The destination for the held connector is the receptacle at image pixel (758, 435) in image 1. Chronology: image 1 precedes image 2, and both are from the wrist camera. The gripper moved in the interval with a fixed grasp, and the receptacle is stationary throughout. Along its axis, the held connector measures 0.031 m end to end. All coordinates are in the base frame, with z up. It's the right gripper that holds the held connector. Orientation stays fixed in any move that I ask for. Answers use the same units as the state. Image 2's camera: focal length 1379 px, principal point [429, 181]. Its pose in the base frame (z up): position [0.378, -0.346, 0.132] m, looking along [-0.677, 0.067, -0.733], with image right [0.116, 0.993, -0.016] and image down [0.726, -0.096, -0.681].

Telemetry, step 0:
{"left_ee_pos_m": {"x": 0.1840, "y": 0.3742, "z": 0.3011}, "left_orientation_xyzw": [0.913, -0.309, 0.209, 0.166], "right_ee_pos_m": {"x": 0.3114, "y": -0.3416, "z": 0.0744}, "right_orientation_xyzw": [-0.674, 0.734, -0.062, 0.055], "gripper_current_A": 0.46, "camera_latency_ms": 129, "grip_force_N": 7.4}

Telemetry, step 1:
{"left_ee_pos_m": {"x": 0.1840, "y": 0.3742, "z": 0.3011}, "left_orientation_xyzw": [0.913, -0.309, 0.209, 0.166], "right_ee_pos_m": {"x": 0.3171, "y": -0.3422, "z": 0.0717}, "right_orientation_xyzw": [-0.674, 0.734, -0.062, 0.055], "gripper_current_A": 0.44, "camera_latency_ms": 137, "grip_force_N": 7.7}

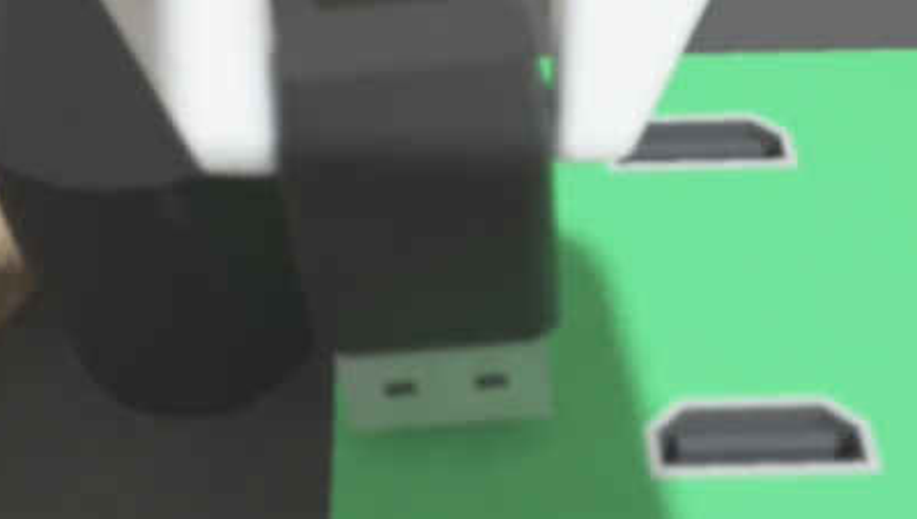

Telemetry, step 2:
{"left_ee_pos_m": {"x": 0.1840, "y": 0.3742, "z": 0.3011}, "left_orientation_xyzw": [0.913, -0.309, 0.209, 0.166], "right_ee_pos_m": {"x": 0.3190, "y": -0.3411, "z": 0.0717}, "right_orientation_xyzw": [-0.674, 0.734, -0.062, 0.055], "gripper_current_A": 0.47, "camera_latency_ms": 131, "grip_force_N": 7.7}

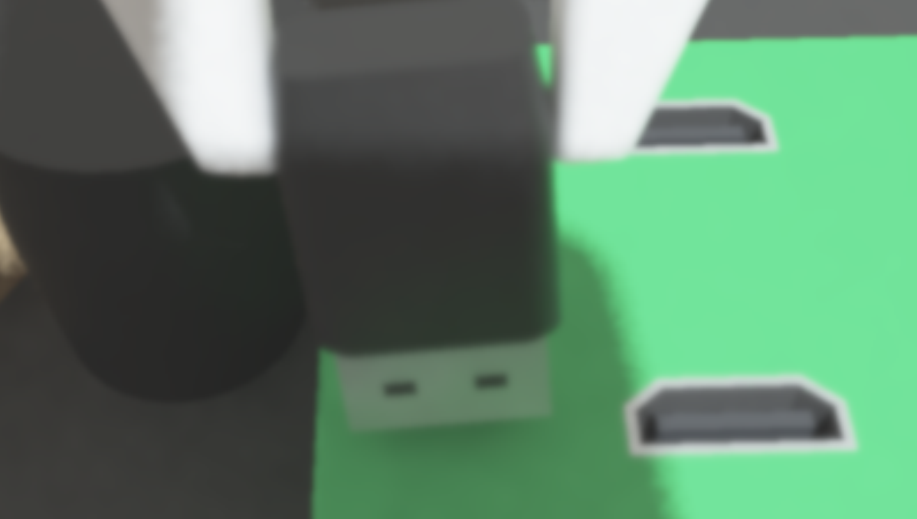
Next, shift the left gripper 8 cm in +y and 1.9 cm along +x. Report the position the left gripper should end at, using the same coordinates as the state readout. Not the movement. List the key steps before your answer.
Now at {"x": 0.1840, "y": 0.3742, "z": 0.3011}
Move by {"x": 0.0190, "y": 0.0800, "z": 0.0000}
x: 0.1840 + 0.0190 = 0.2030
y: 0.3742 + 0.0800 = 0.4542
z: 0.3011 + 0.0000 = 0.3011
Answer: {"x": 0.2030, "y": 0.4542, "z": 0.3011}
